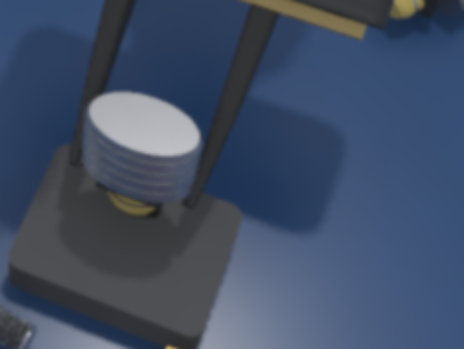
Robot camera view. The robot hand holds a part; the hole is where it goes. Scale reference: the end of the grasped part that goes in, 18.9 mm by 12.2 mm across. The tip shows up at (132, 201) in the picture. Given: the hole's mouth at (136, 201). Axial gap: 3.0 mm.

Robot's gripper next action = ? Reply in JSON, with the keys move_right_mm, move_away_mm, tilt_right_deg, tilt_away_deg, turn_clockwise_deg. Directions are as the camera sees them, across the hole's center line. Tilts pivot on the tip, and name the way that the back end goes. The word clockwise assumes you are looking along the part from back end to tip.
{"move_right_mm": 1.7, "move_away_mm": 1.9, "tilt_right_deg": 1, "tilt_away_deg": -2, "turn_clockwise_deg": 0}
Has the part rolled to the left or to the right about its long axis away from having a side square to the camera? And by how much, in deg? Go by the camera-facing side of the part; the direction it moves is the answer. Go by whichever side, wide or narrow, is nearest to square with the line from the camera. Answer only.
Left, 11.7°
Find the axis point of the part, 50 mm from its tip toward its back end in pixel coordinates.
(143, 127)
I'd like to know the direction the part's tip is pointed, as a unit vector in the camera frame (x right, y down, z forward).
[-0.03, 0.65, 0.76]
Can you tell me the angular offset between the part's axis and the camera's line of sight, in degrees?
30.5°
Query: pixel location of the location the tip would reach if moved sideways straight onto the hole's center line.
(137, 198)
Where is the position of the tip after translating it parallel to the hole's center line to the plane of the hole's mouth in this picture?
(131, 205)
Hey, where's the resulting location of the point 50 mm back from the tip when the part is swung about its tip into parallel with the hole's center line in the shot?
(144, 132)
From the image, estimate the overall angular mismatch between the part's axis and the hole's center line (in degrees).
2.5°
